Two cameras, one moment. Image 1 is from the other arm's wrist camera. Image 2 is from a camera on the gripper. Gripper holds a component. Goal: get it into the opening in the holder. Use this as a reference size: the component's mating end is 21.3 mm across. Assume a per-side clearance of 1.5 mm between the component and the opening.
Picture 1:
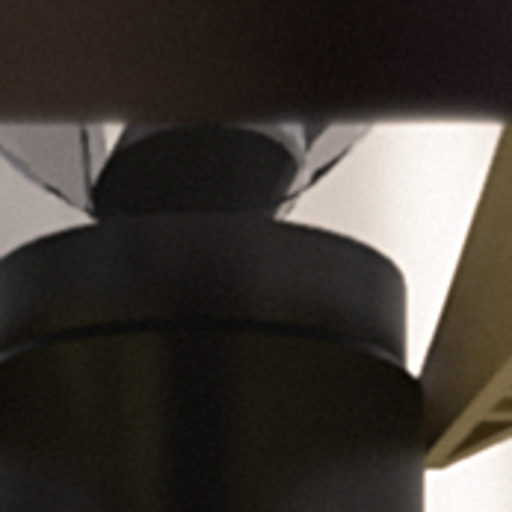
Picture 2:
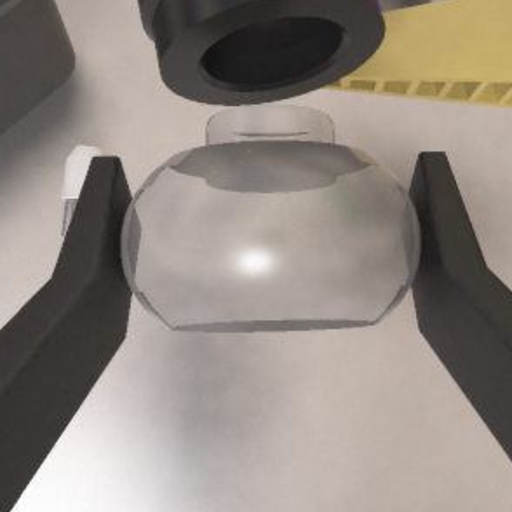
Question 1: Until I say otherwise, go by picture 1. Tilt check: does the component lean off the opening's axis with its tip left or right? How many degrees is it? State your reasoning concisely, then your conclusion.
Tip at (196,193)
10 mm back along its center line: (187,102)
If it were straight, that would be at (196,90)
The difference has a component of 8.8 px left
At about 10.42 px/mm, that's 8.8 / 10.42 = 0.8 mm
Its rear end leans asin(0.8 / 10) = 5° that way, so its tip points right
=> 5 degrees right
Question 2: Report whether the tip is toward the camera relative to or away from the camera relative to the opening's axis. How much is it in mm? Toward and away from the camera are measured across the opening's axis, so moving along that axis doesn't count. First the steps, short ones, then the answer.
Picture 1: tip at (196,193), opening at (195,298)
Picture 2: tip at (270,122), opening at (274,58)
Let g be the gap along the axis, d the offset away from picture 1's camera, and s the offset to the right in picture 1
s ≈ 0.1 mm
In picture 1 it looks 9.6 mm out along the axis: 0.94 g - 0.33 d = 9.6
In picture 2 it looks -3.0 mm across the axis (right is positive): -1.0 d + 0.09 s = -3.0
Solving: g = 11.3 mm, d = 3.0 mm
=> 3.0 mm away
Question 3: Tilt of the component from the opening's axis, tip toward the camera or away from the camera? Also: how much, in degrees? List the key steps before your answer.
Tip at (196,193)
10 mm back along its center line: (187,102)
If it were straight, that would be at (196,90)
The difference has a component of 9.8 px away from the camera
At about 5.2 px/mm, that's 9.8 / 5.2 = 1.9 mm
Its rear end leans asin(1.9 / 10) = 11° that way, so its tip points toward the camera
=> 11 degrees toward
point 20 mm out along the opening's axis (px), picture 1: (195,86)
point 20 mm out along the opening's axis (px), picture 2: (299,168)
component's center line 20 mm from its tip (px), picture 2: (272,243)
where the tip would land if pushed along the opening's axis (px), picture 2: (256,61)
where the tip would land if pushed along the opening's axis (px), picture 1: (196,309)
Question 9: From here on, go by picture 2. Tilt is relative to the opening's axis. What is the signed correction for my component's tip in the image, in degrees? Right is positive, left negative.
-11°
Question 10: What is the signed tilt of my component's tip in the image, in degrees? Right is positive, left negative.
11°
